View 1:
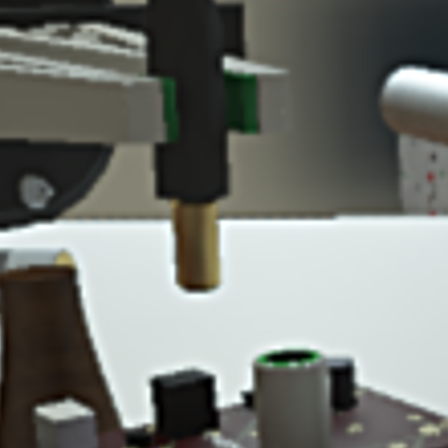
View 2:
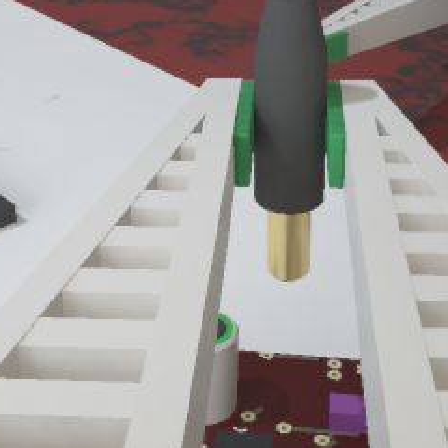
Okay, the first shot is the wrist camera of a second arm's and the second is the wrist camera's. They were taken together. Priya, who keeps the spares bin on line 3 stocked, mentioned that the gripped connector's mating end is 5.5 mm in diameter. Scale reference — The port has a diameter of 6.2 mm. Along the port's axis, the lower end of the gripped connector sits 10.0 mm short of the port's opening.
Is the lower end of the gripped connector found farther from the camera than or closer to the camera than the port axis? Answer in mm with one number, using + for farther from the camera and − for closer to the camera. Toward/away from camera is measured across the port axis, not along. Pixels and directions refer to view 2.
-1.7
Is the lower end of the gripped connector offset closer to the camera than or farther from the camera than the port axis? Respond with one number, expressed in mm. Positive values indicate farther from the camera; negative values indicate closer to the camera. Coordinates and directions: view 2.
-1.7
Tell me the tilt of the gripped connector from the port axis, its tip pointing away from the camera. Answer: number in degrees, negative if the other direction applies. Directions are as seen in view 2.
0
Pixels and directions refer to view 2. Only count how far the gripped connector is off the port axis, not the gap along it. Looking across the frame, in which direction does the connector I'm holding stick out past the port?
To the right.
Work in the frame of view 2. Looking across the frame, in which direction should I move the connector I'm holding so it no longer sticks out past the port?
To the left.
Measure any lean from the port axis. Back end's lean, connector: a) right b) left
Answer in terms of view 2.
b
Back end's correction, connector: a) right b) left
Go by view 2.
a
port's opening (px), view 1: (289, 357)
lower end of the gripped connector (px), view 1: (199, 290)
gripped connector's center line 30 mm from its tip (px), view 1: (182, 23)
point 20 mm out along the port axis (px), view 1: (276, 194)
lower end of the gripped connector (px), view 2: (288, 273)
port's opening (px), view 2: (203, 328)
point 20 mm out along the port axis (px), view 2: (206, 195)
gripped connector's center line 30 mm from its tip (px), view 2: (290, 52)
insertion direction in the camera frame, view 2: [-0.03, 0.93, 0.35]
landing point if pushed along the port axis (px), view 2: (284, 339)
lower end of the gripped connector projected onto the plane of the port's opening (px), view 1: (207, 372)
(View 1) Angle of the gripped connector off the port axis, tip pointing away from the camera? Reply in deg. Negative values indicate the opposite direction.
-1
